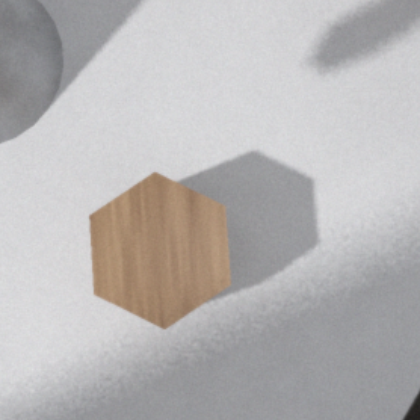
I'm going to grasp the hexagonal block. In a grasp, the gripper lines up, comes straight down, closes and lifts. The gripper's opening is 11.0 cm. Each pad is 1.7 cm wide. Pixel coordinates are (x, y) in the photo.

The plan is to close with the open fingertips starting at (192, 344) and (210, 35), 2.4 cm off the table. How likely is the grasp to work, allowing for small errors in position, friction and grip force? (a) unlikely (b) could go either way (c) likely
b
